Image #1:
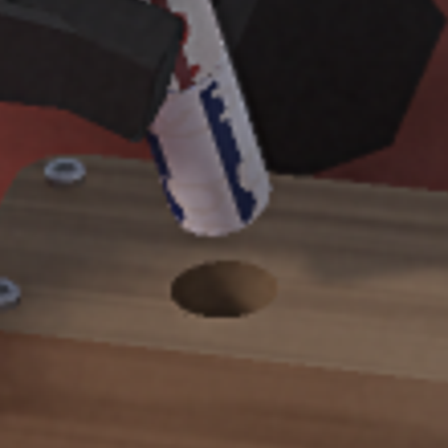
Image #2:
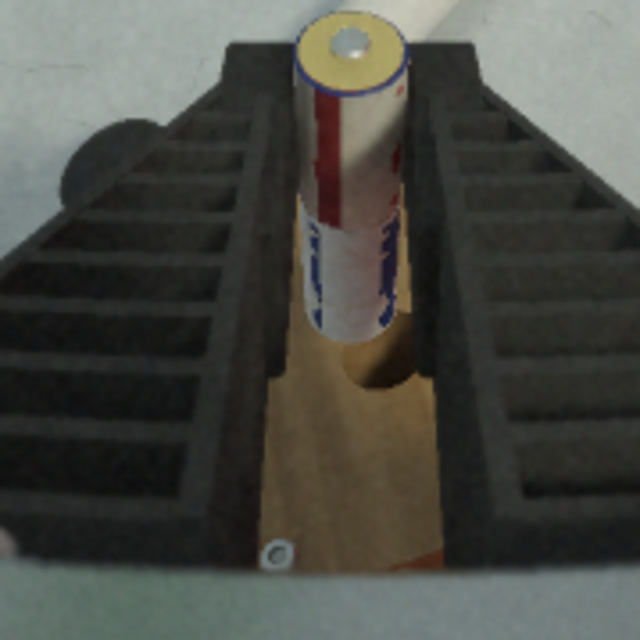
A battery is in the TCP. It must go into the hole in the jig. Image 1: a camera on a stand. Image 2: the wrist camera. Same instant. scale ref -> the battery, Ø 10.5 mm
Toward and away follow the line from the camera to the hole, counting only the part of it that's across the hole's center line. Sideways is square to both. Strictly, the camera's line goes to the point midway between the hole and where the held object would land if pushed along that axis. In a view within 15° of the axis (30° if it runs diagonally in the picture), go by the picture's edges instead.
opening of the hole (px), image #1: (224, 289)
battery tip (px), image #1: (220, 197)
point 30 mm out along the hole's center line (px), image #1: (214, 38)
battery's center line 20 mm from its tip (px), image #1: (178, 72)
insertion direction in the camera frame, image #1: [0.05, 0.86, 0.51]
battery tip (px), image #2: (350, 305)
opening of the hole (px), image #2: (384, 349)
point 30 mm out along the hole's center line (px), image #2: (286, 215)
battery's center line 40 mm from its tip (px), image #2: (350, 79)
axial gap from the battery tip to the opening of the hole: 11.0 mm
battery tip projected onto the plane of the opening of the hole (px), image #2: (383, 349)
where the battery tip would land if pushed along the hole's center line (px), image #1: (224, 288)
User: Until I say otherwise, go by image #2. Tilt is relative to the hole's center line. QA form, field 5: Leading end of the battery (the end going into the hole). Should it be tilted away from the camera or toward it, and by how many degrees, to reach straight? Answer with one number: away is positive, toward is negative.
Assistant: -12°
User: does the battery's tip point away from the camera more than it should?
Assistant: yes
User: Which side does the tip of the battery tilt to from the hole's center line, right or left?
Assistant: left
